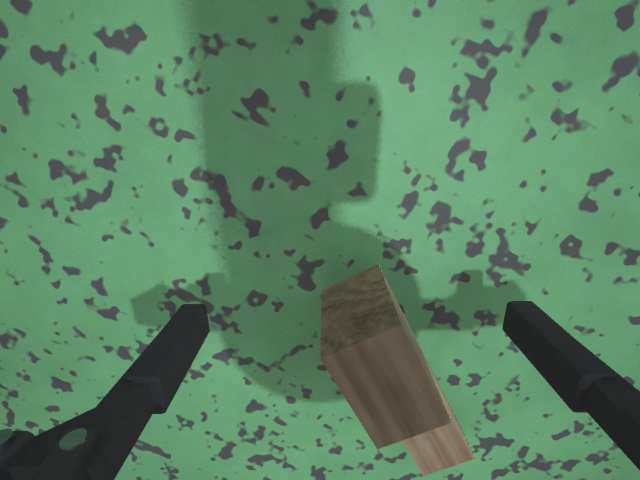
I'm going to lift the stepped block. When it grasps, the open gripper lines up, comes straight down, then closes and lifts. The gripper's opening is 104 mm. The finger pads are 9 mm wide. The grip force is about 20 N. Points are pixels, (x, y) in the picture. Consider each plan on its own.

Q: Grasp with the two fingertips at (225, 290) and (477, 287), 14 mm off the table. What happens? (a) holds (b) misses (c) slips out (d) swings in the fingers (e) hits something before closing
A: c

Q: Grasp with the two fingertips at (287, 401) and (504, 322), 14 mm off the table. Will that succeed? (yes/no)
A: yes

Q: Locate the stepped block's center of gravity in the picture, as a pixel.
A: (392, 369)
